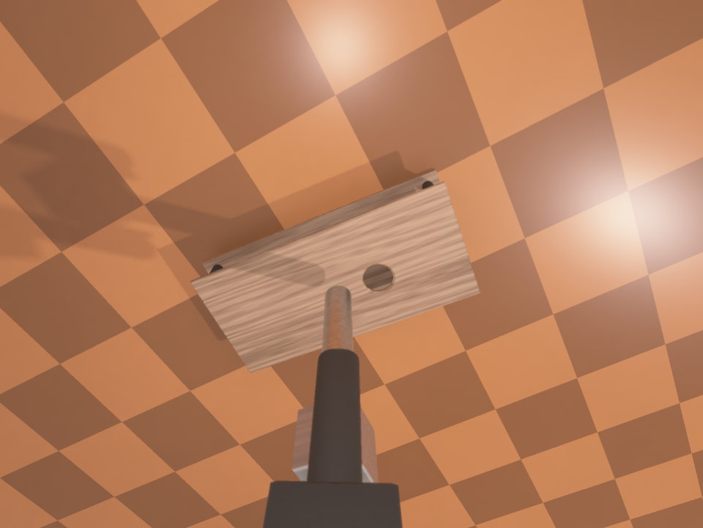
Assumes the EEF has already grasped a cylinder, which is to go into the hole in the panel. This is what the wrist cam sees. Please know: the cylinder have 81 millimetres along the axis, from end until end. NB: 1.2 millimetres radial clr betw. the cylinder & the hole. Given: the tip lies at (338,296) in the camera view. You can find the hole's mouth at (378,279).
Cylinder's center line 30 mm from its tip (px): (337,345)
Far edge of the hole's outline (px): (378,292)
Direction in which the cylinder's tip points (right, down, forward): [-0.02, -0.51, 0.86]
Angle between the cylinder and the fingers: 1.0 deg
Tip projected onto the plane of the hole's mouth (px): (338,282)

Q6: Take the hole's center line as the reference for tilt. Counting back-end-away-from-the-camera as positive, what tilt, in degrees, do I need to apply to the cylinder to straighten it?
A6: -4.0 degrees

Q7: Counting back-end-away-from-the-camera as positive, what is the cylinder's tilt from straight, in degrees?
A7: 4.0 degrees

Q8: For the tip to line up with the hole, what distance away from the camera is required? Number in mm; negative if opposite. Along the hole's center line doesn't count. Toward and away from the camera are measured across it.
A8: -0.4

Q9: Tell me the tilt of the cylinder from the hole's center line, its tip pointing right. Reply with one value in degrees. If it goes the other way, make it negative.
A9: 0.5

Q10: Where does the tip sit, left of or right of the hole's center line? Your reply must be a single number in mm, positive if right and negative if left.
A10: -17.4

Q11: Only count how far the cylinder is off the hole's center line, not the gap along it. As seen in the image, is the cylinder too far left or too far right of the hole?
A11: Too far left
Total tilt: 4.1 deg
